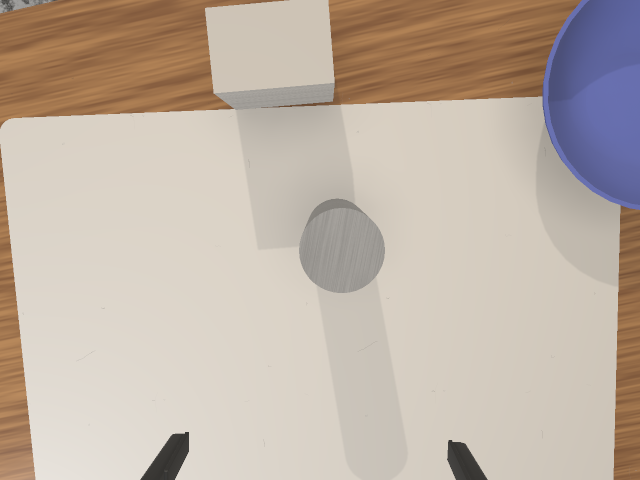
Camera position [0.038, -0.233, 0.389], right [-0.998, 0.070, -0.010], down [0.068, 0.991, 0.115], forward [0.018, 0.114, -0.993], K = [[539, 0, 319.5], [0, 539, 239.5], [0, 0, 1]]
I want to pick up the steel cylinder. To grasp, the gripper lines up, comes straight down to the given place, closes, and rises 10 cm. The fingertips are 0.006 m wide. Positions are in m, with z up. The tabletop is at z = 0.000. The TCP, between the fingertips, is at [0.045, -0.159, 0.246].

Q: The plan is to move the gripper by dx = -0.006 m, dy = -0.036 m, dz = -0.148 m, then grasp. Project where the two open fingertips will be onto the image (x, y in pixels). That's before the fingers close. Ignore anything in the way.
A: [261, 245] and [394, 248]

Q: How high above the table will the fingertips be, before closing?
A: 0.098 m

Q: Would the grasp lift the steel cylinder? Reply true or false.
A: true

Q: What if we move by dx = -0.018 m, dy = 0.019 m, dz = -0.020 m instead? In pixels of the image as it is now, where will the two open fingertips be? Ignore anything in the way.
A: [266, 465] and [492, 472]

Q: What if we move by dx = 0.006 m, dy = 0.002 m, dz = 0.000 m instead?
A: [169, 450] and [427, 458]

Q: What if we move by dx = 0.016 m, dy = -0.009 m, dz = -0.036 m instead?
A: [166, 368] and [376, 374]

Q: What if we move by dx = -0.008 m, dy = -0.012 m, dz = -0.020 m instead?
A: [225, 373] and [456, 380]

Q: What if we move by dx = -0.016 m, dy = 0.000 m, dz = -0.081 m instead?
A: [273, 347] and [442, 352]

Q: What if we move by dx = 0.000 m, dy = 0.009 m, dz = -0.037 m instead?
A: [218, 414] and [424, 420]

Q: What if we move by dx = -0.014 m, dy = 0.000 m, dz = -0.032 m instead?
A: [255, 392] and [468, 399]
